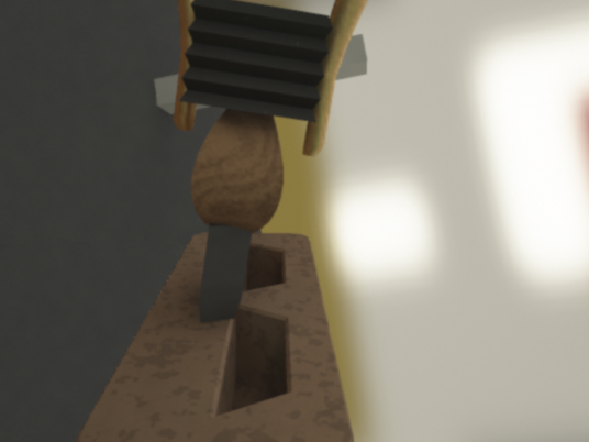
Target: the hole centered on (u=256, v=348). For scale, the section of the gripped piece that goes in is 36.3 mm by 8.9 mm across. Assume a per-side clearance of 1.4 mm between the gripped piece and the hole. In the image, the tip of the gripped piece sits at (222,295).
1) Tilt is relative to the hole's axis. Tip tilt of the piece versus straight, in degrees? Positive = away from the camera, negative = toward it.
+3°
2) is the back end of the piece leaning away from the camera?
no
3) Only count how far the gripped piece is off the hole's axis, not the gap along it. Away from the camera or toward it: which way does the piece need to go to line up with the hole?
toward
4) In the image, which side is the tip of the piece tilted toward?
Left
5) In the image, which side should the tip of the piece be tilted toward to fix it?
Right
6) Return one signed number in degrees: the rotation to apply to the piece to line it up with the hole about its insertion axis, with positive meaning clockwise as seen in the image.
2
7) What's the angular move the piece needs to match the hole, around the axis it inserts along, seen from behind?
2 degrees clockwise
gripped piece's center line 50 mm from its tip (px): (252,93)
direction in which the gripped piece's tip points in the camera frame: [-0.16, 0.97, 0.18]
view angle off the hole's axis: 62°
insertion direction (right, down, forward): [-0.01, 0.99, 0.14]
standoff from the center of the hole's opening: 1.2 mm
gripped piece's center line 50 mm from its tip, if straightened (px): (222,90)
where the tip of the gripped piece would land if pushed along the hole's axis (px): (222,299)
